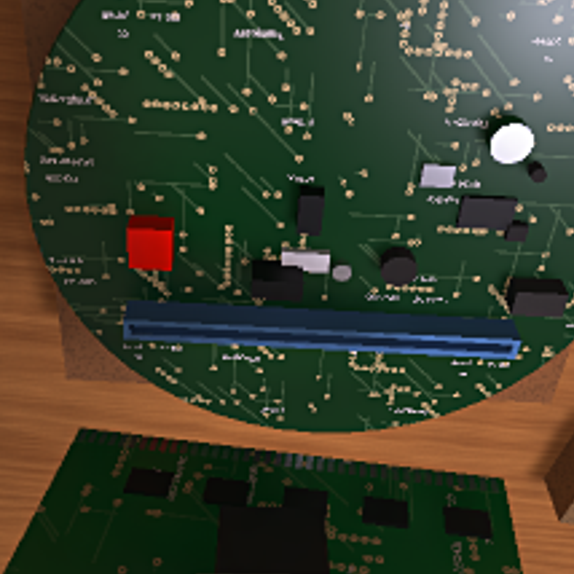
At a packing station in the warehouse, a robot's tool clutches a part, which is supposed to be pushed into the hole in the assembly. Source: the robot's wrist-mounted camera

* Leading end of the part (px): (286, 454)
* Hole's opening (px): (322, 339)
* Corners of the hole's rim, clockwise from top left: (135, 326), (507, 345), (504, 353), (136, 334)
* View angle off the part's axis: 42°
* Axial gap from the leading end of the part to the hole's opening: 26.0 mm
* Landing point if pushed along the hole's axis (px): (284, 362)
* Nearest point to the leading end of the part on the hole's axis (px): (329, 430)

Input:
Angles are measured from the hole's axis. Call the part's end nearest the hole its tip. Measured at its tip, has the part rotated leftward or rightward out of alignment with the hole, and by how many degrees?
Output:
Rightward, 6°

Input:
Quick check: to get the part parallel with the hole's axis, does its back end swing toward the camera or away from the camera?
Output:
Away

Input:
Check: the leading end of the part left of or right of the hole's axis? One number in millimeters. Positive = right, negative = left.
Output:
-8.3

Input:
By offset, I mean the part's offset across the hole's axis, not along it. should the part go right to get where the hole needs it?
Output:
yes

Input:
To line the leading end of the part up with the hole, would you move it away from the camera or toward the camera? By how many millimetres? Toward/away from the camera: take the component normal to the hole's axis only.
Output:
Toward, 6.2 mm
